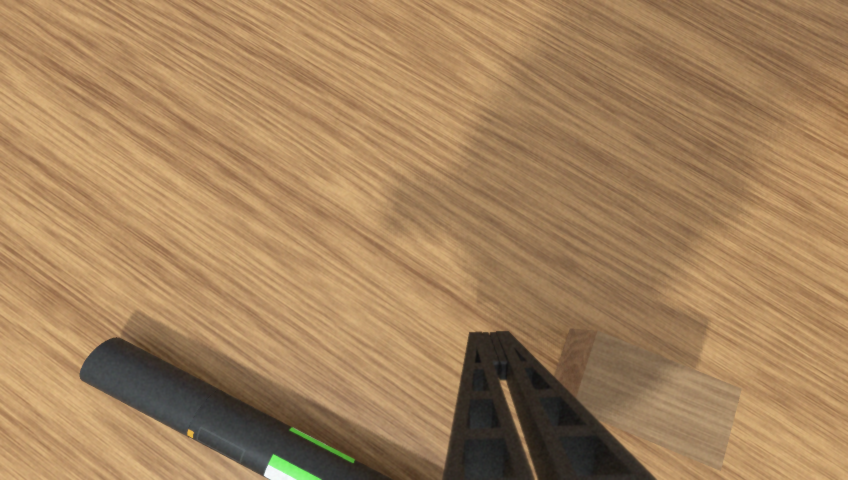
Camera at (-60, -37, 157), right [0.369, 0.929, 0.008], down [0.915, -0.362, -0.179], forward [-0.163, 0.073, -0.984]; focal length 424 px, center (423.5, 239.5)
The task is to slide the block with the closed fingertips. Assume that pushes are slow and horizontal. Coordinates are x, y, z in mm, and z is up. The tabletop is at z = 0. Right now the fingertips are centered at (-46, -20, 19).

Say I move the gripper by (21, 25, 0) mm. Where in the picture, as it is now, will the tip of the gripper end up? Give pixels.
(586, 373)

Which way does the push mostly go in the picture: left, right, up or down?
right

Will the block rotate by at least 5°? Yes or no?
No
